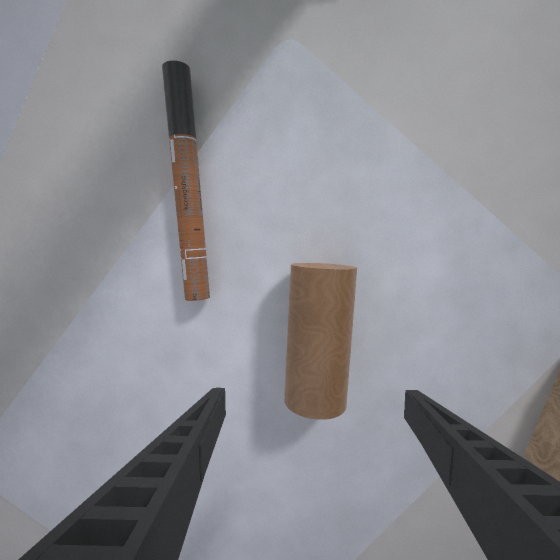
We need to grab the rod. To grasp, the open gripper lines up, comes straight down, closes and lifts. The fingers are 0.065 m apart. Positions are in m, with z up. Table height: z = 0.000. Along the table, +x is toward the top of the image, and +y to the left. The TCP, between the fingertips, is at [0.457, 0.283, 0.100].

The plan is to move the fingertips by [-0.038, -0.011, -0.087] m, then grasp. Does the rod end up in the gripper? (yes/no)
yes

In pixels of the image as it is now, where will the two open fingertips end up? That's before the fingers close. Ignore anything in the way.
[269, 387] and [367, 388]

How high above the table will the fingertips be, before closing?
0.013 m

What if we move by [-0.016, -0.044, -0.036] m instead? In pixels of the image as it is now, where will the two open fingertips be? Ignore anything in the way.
[331, 393] and [466, 395]

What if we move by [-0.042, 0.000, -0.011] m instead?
[233, 480] and [388, 483]

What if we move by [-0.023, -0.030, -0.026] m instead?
[302, 419] and [446, 421]

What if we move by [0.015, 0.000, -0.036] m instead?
[240, 333] and [377, 334]
